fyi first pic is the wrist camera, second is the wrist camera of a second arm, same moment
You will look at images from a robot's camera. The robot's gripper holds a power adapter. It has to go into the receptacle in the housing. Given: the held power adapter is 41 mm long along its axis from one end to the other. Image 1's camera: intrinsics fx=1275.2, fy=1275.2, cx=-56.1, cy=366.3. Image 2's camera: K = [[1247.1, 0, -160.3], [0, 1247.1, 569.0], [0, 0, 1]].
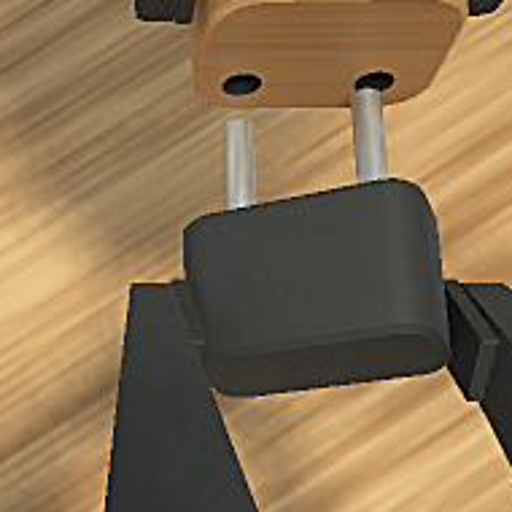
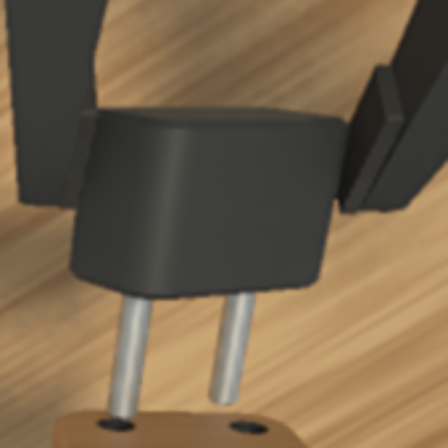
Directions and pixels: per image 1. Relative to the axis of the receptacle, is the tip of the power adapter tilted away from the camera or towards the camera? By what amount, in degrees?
Towards, 1°
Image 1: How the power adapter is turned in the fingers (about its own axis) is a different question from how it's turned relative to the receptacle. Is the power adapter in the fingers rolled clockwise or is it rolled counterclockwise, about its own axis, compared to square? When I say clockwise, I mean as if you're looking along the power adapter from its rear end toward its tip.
Counterclockwise
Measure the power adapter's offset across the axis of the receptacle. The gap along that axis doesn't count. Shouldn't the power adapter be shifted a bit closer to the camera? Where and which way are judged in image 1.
Yes
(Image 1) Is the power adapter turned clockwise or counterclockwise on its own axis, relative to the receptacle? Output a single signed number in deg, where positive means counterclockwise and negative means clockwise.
27
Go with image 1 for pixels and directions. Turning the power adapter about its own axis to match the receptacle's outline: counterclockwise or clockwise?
Clockwise
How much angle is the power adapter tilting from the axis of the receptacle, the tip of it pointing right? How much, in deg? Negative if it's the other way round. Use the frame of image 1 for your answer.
1
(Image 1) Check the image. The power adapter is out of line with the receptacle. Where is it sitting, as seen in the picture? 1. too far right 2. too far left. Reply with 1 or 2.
2
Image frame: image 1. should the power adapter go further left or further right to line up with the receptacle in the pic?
further right
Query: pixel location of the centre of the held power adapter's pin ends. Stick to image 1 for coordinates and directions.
(300, 109)
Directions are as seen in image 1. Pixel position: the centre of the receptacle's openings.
(307, 83)
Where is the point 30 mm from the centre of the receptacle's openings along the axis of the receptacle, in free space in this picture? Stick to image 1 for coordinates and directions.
(326, 270)
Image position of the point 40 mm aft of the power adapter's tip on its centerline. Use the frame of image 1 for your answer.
(317, 360)
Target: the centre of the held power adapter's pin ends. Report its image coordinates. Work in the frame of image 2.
(172, 409)
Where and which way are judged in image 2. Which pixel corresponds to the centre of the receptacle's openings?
(182, 426)
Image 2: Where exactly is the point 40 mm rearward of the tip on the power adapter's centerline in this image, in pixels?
(217, 121)
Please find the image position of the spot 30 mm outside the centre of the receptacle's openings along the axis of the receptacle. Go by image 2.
(215, 211)
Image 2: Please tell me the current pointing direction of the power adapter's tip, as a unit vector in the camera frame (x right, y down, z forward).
[-0.04, 0.91, 0.42]
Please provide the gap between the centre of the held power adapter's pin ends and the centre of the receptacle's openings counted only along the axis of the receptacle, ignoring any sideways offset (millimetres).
0.5 mm
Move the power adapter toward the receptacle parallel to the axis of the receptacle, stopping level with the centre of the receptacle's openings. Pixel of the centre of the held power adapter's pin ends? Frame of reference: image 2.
(172, 412)
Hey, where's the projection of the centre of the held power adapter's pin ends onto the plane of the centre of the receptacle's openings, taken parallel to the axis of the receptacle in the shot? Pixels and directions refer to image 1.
(299, 106)
